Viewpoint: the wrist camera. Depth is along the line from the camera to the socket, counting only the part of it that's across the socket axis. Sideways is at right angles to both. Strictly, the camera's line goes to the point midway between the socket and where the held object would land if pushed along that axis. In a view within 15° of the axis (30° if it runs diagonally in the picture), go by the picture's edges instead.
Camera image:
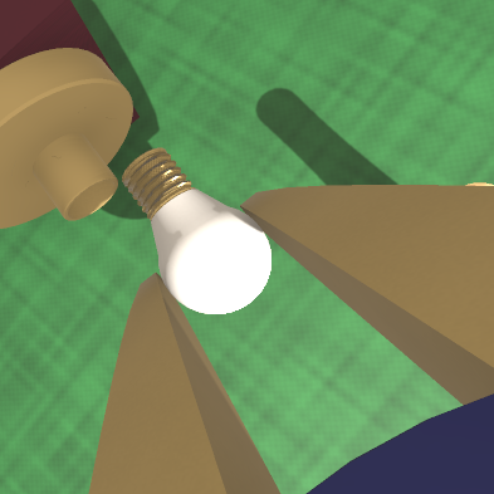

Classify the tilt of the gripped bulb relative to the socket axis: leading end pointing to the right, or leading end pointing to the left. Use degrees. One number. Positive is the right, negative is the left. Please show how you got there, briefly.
Leading end at x=143, y=165
50 mm back along its center line: x=242, y=298
If it were straight, that would be at x=246, y=296
The difference has a component of 5.0 px to the left
At about 3.65 px/mm, that's 5.0 / 3.65 = 1.4 mm
Its rear end leans asin(1.4 / 50) = 2° that way, so its leading end points to the right
=> +2
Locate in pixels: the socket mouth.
x=91, y=200
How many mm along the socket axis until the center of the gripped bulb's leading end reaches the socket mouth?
1.2 mm
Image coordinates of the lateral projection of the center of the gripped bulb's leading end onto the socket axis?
x=93, y=203
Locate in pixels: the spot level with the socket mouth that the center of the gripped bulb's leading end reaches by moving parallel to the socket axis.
x=141, y=162
